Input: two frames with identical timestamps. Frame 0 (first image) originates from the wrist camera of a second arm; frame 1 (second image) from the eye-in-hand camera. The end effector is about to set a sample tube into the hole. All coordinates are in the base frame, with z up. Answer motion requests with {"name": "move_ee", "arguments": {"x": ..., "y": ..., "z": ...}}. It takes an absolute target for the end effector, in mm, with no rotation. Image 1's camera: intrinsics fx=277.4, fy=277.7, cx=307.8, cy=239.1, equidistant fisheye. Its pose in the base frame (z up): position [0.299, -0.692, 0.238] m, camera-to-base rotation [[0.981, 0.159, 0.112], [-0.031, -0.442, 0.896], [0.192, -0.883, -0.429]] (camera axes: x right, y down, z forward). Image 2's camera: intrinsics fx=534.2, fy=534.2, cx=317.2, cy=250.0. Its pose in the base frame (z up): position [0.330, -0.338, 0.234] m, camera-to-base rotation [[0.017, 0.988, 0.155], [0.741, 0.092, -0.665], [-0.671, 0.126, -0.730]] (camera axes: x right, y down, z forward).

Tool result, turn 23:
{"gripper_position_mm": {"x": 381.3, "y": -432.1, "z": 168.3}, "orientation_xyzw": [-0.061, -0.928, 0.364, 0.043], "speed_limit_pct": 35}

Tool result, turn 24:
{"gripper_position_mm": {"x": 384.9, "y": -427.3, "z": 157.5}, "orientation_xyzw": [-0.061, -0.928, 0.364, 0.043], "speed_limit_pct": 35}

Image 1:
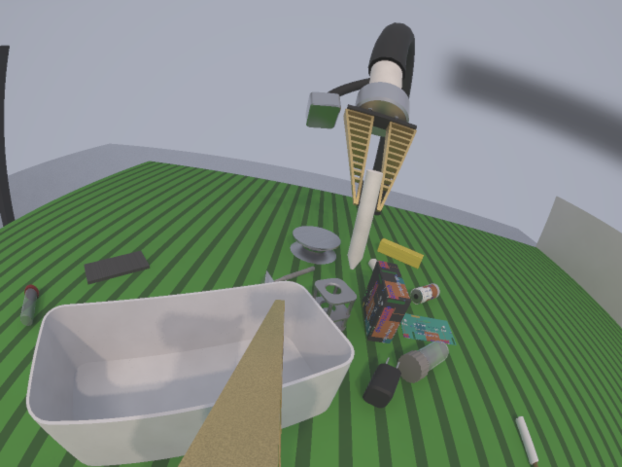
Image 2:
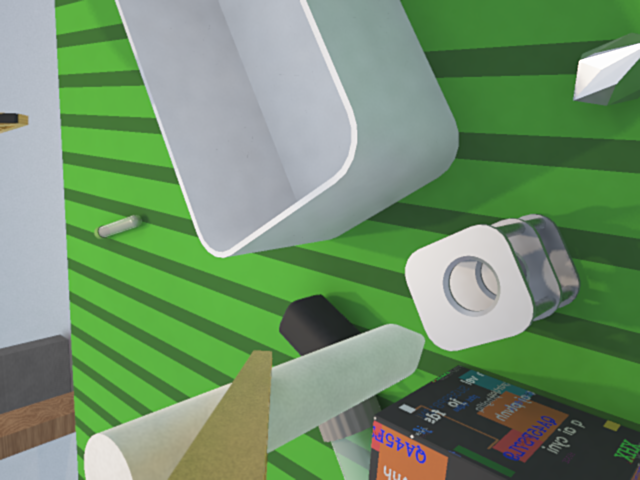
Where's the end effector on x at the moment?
384.9

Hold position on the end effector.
{"name": "move_ee", "arguments": {"x": 384.9, "y": -427.3, "z": 157.5}}

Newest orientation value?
[-0.061, -0.928, 0.364, 0.043]
